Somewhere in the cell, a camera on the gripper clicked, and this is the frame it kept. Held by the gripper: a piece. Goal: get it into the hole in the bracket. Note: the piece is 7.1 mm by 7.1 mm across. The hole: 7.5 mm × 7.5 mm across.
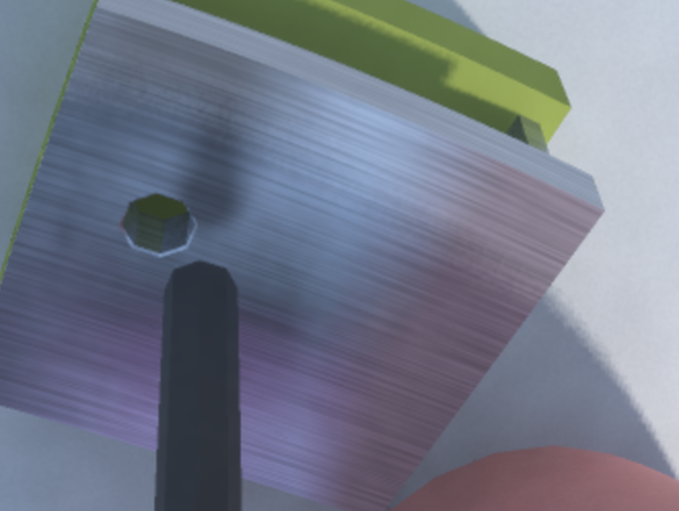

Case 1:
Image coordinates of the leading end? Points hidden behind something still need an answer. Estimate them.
[200, 288]
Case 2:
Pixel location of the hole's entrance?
[158, 225]
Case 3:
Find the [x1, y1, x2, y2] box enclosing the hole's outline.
[122, 196, 193, 254]
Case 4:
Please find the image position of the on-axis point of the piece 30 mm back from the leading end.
[198, 503]
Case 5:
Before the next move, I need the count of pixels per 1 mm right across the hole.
9.2
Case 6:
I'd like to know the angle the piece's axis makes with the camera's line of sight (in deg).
39°
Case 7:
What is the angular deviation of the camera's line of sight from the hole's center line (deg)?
34°
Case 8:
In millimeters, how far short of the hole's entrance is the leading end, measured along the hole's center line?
8.9 mm
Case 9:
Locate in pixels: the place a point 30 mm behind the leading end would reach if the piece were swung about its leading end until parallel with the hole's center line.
[180, 493]
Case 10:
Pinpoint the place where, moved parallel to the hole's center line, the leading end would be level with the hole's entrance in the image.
[205, 242]
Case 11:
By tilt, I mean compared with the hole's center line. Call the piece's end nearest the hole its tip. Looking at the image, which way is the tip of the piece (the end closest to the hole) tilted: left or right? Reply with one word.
left
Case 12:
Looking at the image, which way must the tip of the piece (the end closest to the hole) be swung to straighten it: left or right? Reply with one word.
right
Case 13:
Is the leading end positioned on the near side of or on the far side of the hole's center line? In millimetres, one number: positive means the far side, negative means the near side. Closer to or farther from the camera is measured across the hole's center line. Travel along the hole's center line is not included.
1.4
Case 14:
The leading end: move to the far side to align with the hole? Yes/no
no
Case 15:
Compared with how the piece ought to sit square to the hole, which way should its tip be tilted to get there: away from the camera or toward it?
Away from the camera
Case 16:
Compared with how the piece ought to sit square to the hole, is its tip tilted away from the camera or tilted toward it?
Toward it
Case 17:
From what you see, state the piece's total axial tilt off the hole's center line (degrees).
4°
